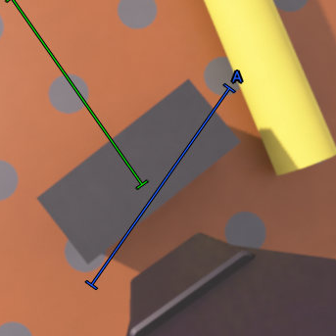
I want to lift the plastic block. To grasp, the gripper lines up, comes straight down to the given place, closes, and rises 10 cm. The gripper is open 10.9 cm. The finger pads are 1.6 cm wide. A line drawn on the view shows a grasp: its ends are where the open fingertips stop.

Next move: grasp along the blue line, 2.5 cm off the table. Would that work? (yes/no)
yes
